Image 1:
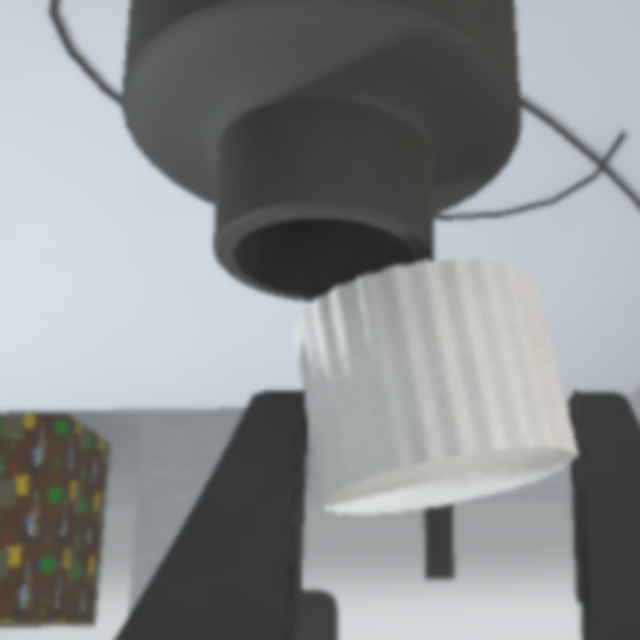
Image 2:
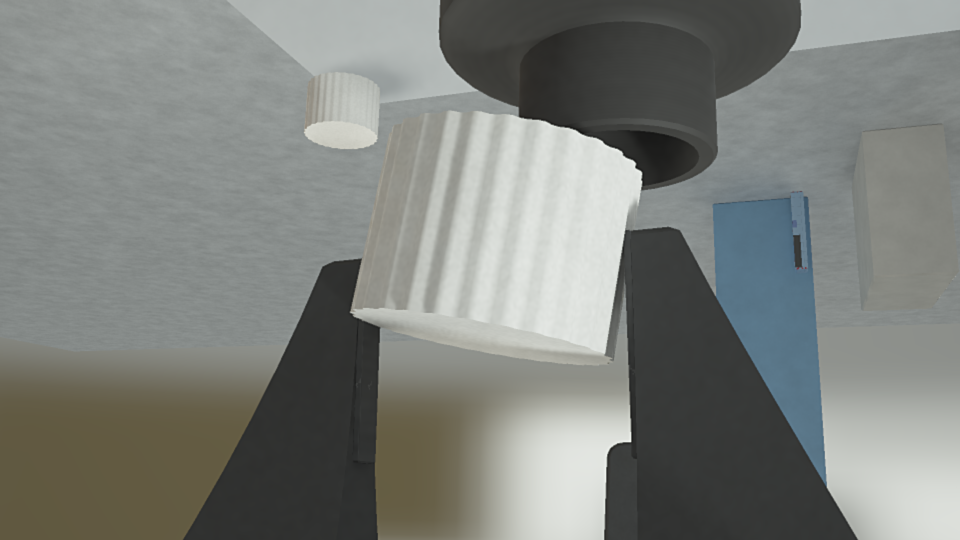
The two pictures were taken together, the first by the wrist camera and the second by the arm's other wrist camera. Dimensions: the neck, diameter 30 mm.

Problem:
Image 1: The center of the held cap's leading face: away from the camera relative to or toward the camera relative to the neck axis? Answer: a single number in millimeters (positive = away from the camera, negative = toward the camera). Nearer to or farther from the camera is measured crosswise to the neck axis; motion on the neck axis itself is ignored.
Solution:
11.3
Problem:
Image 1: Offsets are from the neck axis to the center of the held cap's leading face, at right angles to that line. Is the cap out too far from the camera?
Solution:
Yes
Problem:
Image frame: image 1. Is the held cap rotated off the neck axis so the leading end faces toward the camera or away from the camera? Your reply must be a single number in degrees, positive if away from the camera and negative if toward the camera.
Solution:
0
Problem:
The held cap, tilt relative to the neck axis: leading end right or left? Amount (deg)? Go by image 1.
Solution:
Left, 10°
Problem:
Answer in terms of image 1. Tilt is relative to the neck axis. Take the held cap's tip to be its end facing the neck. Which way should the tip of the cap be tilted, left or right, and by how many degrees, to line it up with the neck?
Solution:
Right, 10 degrees
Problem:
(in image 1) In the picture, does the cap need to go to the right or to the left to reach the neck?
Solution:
It needs to go to the left.
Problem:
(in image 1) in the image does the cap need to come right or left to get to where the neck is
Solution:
left
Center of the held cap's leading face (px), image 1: (416, 315)
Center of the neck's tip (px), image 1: (325, 261)
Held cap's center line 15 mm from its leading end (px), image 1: (435, 410)
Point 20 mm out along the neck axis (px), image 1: (323, 402)
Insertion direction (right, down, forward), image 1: [-0.02, -0.96, 0.27]
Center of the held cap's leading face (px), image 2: (514, 162)
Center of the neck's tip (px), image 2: (616, 161)
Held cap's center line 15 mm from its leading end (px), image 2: (495, 263)
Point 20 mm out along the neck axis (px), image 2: (617, 290)
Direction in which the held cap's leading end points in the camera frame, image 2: [0.18, -0.97, 0.19]
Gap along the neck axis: 3.2 mm
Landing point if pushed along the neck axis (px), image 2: (515, 141)
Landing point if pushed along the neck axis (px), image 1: (416, 295)
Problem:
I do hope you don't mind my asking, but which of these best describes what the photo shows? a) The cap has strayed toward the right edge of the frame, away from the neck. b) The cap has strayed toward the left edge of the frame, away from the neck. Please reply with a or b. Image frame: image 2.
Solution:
b
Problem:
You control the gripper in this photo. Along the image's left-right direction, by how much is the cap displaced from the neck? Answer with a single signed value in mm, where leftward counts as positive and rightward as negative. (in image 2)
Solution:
+15.0 mm
